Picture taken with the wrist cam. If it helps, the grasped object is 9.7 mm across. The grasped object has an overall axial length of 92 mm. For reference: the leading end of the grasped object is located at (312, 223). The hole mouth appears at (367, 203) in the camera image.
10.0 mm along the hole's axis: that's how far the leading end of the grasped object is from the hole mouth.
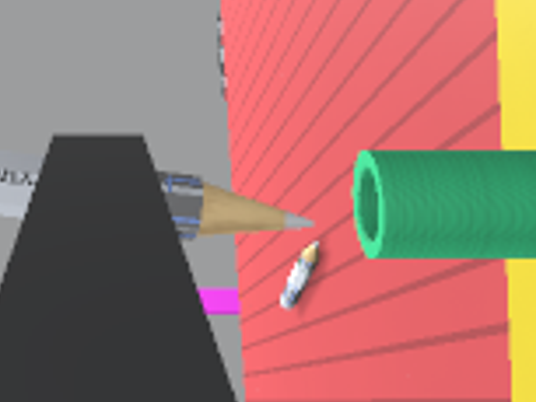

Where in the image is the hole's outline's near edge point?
(377, 203)

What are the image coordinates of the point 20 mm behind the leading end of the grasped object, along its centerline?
(184, 206)

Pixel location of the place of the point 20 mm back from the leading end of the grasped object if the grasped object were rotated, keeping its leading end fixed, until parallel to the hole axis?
(182, 224)

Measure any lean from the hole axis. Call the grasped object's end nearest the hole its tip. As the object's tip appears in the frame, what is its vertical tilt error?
Tip tilted down

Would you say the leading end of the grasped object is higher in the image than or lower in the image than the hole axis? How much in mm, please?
3.0 mm lower

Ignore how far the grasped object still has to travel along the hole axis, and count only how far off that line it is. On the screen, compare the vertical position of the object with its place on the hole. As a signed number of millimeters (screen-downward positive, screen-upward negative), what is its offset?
+3.0 mm

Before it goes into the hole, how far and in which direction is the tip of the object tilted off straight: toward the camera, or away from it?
4° away from the camera

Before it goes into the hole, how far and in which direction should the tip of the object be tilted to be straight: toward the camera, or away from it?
4° toward the camera
